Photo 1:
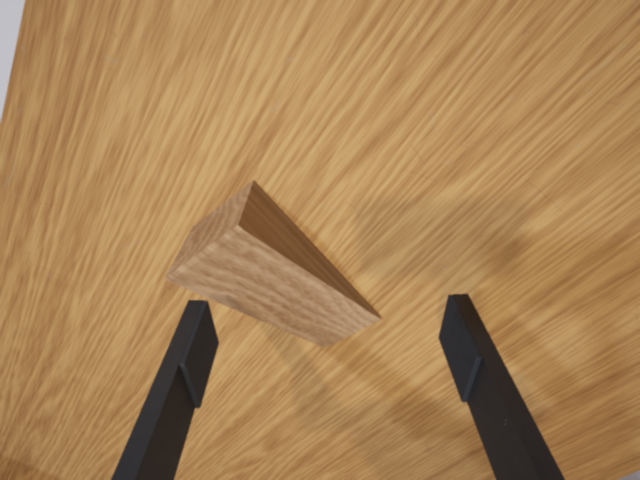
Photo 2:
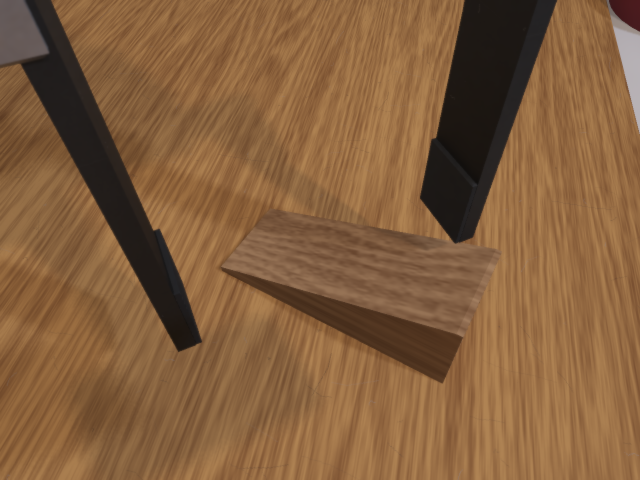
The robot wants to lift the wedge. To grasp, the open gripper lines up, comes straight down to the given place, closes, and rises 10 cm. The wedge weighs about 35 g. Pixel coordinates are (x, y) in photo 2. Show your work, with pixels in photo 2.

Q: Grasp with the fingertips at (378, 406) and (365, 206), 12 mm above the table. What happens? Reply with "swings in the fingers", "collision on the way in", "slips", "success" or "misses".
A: Way in: clear.
The fingers overlap it by 17 mm from their tips.
Width at the pads: 48 mm
Once gripped, the pads press on it about 5° from head-on.
Weight: about 35 g
Center of mass: (378, 285), 2 mm horizontally from the middle of where it's gripped
The pads can hold that.
Answer: success
